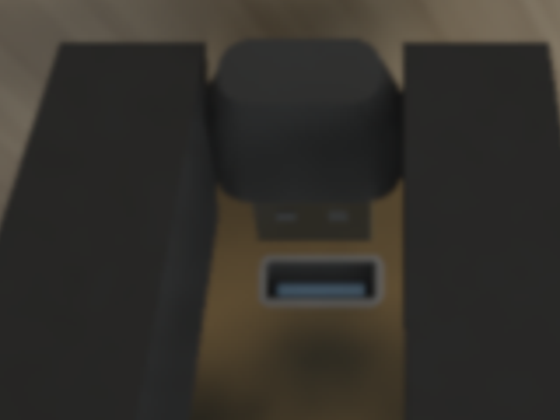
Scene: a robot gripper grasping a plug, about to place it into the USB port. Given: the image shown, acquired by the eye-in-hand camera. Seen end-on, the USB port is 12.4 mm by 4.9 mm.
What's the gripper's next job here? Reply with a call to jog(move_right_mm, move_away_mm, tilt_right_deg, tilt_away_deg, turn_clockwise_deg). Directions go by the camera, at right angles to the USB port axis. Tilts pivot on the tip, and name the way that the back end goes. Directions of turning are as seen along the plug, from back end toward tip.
jog(0.1, 0.0, 0, 0, 0)
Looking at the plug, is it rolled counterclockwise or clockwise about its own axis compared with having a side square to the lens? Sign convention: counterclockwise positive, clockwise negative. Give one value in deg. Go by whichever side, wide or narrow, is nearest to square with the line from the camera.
-6
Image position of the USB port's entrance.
[320, 280]
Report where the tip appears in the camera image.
[315, 223]
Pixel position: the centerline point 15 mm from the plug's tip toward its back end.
[308, 150]
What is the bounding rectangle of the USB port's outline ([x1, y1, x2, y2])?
[265, 260, 376, 300]
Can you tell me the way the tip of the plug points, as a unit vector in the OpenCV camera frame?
[0.01, 0.53, 0.85]
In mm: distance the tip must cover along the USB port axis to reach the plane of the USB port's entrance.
13 mm
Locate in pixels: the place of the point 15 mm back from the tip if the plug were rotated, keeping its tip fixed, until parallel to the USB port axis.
[308, 150]
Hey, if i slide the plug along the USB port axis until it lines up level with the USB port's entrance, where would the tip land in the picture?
[320, 280]
